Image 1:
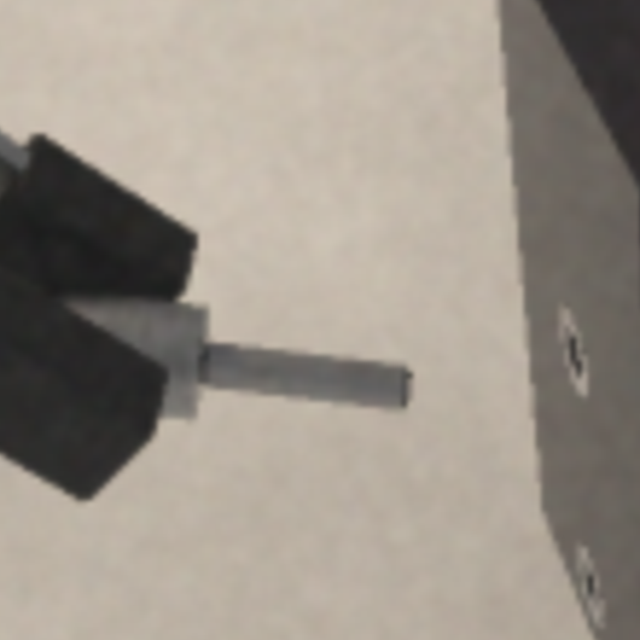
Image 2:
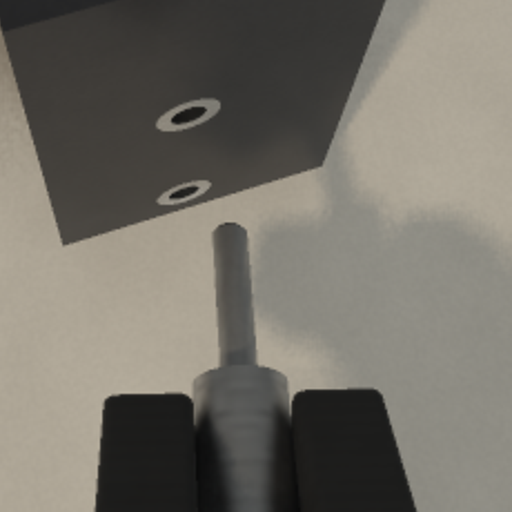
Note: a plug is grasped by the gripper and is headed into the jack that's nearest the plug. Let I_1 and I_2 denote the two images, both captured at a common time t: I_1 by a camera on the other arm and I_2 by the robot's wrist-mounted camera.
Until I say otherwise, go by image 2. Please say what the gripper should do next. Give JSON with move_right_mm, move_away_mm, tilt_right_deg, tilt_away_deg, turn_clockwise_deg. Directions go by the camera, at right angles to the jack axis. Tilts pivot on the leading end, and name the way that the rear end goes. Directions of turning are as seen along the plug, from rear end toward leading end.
{"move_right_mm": 0.0, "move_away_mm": 0.2, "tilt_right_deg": 14, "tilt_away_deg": 15, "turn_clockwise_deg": 0}
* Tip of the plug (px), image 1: [410, 388]
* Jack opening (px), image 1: [574, 351]
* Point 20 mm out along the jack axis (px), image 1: [351, 403]
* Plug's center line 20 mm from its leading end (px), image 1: [178, 360]
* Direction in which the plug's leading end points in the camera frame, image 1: [0.99, 0.12, 0.07]
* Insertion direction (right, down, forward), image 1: [0.96, -0.21, 0.17]
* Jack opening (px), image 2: [188, 115]
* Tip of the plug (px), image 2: [229, 228]
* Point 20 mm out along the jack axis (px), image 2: [244, 272]
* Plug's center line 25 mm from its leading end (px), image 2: [244, 453]
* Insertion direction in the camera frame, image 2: [-0.30, -0.83, 0.46]
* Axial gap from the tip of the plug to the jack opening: 15 mm
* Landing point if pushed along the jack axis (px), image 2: [188, 114]
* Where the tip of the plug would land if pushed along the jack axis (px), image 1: [574, 350]
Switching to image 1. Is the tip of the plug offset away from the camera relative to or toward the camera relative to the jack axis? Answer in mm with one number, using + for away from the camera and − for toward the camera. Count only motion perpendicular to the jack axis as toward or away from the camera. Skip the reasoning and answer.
0
